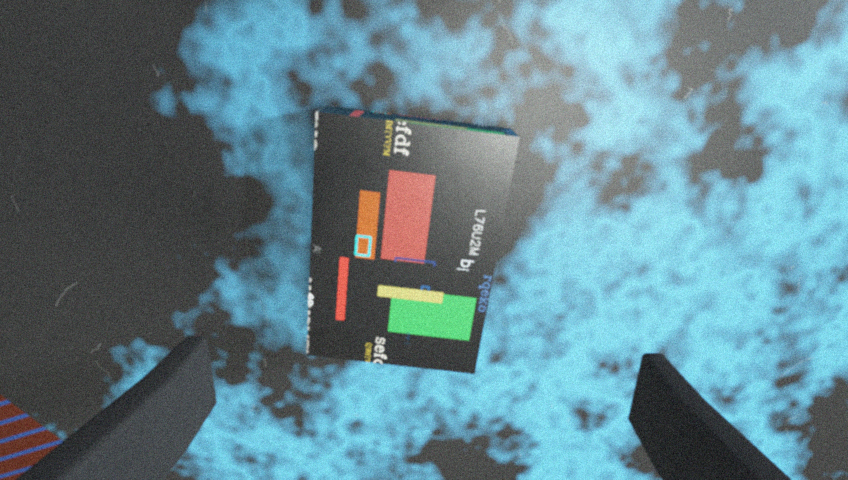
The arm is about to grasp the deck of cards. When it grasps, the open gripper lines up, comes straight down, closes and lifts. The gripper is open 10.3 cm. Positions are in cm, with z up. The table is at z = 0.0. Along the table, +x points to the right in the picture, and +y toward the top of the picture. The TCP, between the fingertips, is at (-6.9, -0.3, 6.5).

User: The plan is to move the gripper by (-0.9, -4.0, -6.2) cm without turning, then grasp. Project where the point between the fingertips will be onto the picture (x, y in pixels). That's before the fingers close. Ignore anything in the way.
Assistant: (402, 365)

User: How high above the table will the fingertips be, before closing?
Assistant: 0.3 cm

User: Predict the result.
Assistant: It slips out as the fingers close.

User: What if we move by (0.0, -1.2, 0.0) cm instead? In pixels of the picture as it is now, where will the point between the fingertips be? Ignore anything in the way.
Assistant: (422, 417)

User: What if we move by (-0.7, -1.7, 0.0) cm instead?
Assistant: (393, 435)

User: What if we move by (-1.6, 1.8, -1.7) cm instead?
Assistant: (363, 281)
